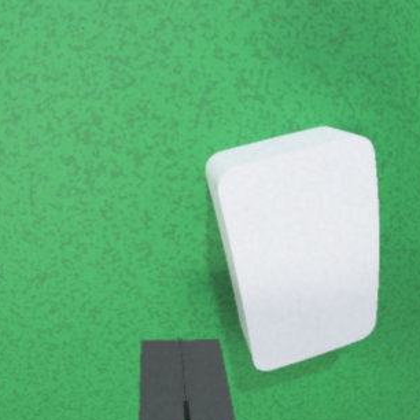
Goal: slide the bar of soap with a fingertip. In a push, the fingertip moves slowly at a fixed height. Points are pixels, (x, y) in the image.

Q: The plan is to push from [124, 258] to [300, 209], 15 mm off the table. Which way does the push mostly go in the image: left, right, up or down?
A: right

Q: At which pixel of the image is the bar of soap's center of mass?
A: [301, 253]

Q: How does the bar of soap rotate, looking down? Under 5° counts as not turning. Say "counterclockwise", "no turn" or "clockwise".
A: clockwise
